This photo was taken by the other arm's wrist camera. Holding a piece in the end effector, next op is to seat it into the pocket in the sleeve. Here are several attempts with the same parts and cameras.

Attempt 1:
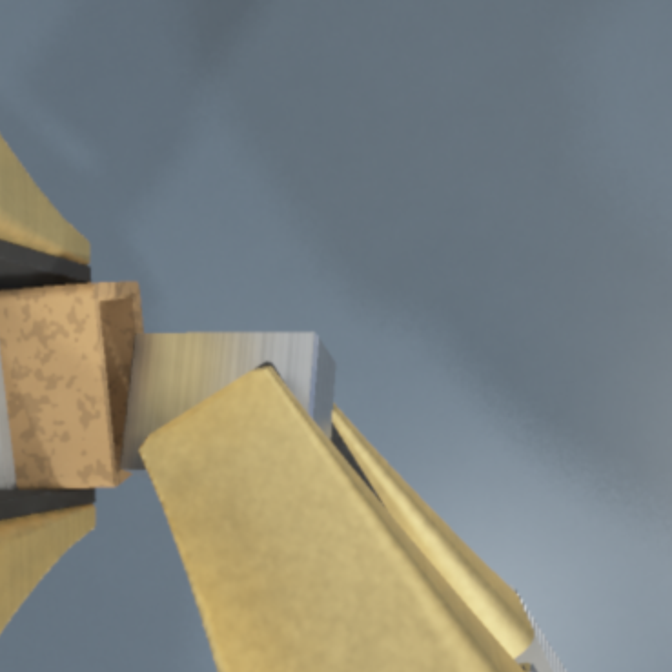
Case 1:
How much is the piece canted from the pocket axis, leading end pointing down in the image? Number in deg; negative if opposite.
-4

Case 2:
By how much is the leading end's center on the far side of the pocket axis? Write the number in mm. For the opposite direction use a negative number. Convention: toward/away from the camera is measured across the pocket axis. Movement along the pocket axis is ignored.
2

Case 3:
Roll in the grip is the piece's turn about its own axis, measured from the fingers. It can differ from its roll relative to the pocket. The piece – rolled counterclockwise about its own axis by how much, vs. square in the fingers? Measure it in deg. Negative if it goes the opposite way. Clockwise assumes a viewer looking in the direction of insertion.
-19

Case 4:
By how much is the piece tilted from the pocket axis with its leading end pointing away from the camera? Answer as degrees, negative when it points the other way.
7

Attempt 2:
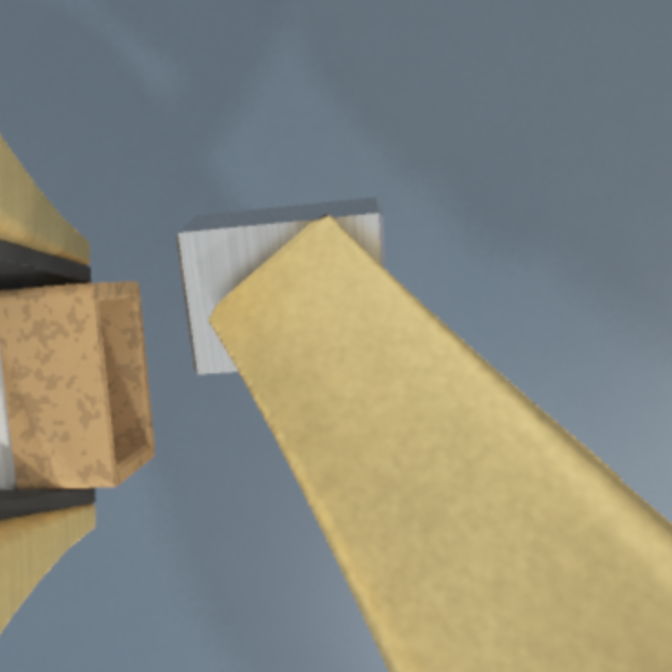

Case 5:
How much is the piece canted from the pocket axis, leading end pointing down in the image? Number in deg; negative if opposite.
0

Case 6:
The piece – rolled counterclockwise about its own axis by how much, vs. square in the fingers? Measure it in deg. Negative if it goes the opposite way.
13

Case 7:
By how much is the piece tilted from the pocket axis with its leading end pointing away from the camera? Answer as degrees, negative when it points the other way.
-1

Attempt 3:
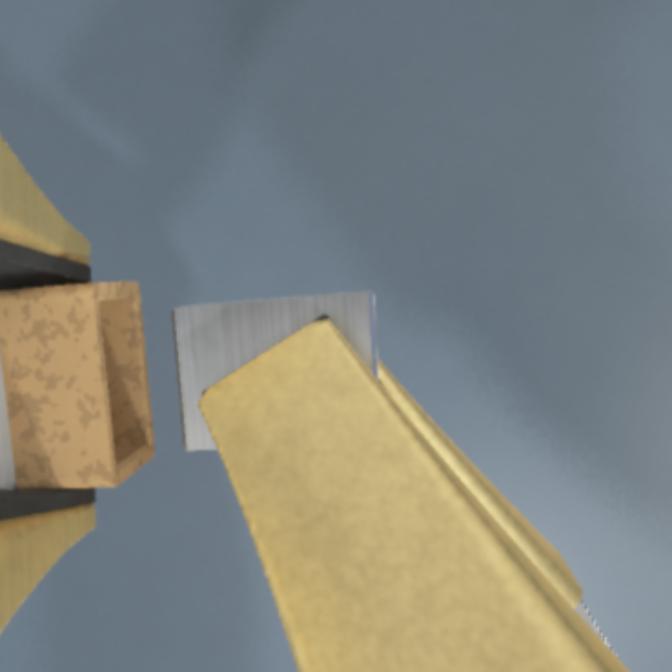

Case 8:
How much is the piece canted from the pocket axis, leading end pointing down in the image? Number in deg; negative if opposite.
0

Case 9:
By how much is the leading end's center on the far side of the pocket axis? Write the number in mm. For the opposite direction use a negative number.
0

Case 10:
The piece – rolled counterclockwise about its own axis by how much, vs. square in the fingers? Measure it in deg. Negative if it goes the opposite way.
0

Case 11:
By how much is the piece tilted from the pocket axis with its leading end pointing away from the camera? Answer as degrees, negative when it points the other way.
0

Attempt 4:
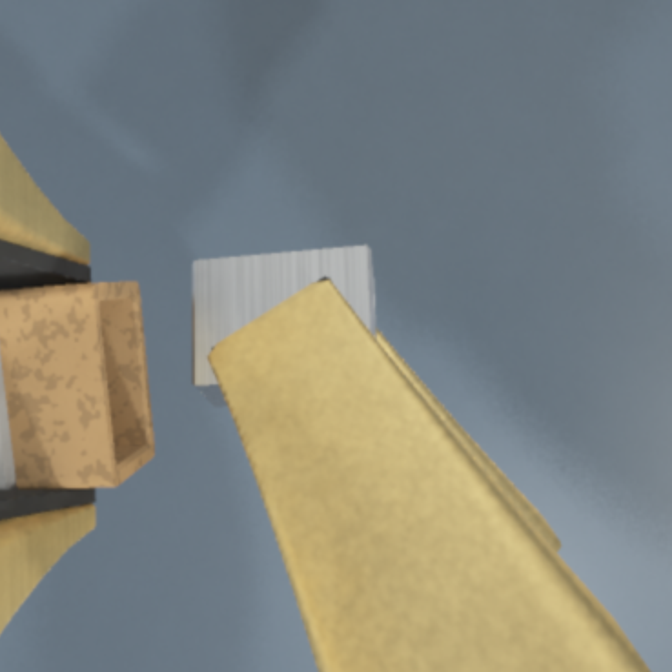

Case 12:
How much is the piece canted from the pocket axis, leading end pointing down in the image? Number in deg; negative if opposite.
0

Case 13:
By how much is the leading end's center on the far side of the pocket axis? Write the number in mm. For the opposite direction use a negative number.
11

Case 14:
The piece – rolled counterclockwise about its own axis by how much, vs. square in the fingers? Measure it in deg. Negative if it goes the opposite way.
-20

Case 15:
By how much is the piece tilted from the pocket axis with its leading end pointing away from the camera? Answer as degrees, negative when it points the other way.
0

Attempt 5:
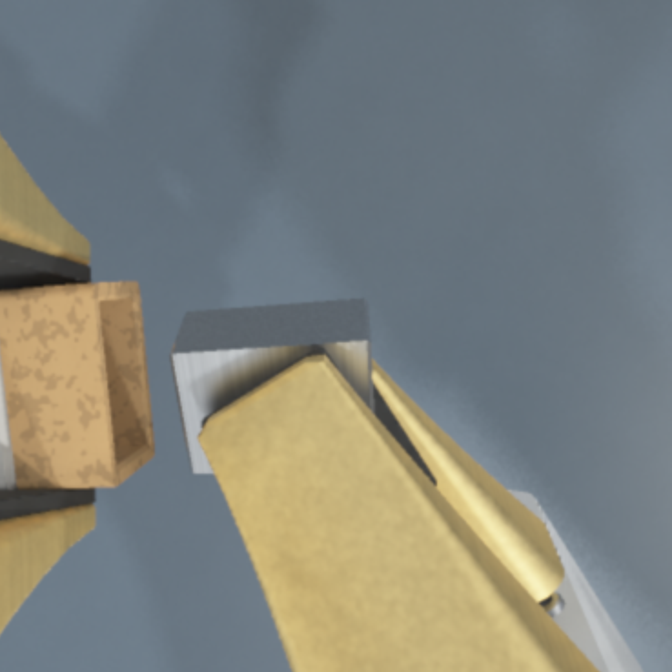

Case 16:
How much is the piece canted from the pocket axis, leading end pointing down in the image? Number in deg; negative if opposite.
0

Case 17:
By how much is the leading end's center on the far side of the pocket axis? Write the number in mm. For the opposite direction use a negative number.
2

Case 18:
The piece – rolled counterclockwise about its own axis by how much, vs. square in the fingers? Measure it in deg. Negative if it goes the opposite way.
14

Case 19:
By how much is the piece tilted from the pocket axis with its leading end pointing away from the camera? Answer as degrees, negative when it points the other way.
-2

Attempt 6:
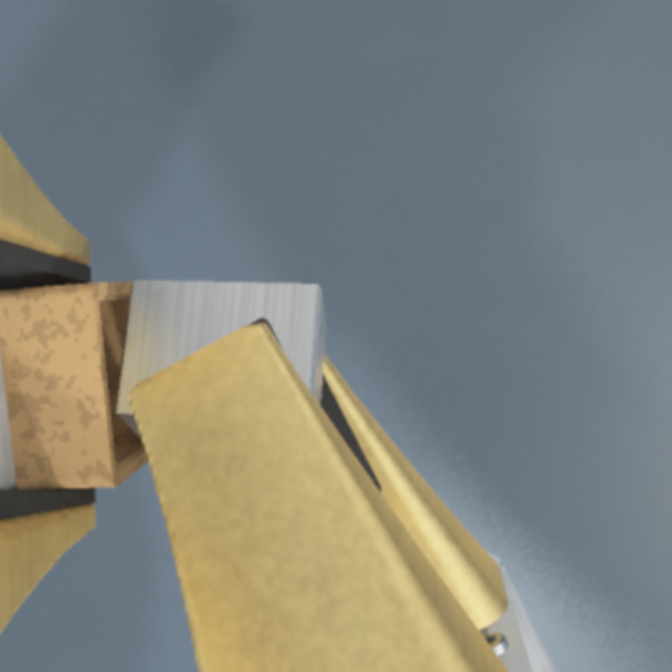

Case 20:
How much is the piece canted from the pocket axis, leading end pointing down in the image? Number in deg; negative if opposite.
-6

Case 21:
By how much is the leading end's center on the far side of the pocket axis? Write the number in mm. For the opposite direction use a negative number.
0

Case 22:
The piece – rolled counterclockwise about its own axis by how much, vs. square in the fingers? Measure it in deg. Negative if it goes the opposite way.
-26

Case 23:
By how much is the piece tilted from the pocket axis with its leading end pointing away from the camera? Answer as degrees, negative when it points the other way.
0

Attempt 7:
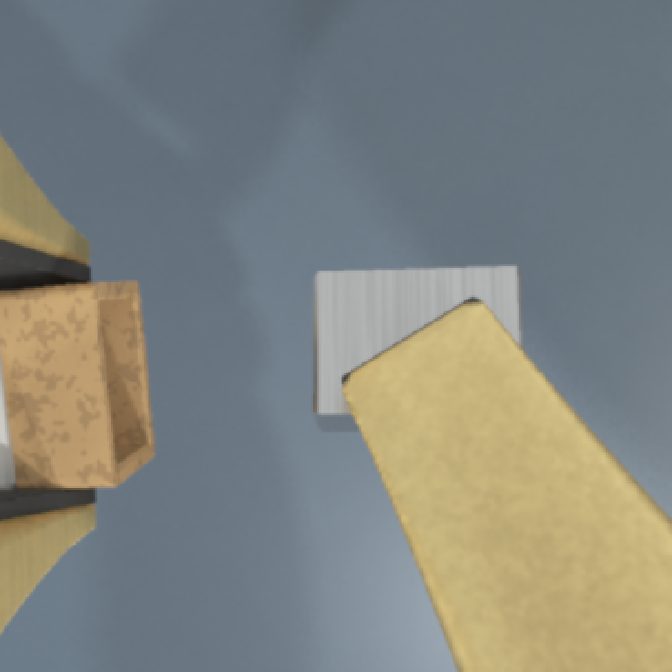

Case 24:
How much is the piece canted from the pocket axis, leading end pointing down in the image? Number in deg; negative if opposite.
-3

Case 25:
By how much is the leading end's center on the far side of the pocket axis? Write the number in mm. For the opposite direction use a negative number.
1

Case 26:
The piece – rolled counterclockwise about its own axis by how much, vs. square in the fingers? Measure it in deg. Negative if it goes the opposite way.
-20

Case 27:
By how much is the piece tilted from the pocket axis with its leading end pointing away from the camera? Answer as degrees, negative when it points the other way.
-2
